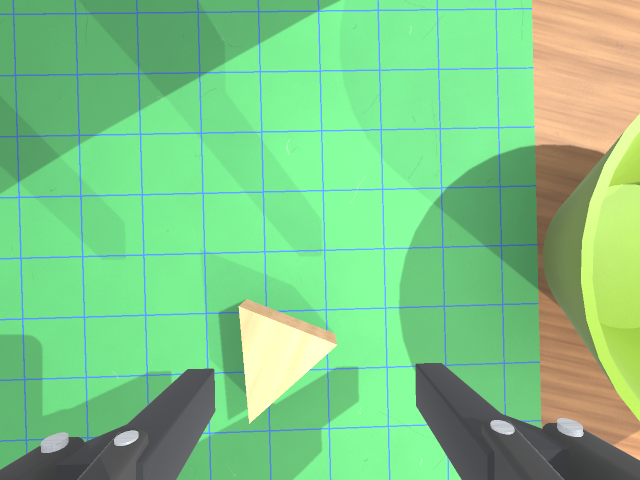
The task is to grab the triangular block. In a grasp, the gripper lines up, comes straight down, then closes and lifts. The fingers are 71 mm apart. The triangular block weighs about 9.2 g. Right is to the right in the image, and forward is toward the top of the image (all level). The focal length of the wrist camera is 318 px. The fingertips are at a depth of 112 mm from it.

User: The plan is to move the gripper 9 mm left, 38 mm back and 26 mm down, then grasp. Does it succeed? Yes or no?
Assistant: No
